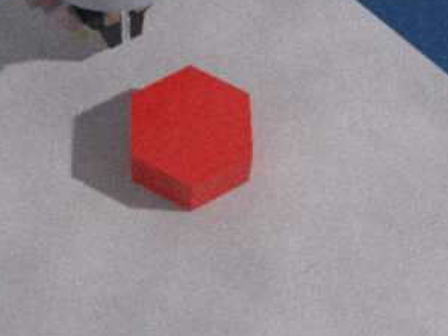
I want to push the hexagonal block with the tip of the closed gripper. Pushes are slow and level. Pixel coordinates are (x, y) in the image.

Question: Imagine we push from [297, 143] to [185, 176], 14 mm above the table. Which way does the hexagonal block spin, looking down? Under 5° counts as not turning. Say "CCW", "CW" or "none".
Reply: CW
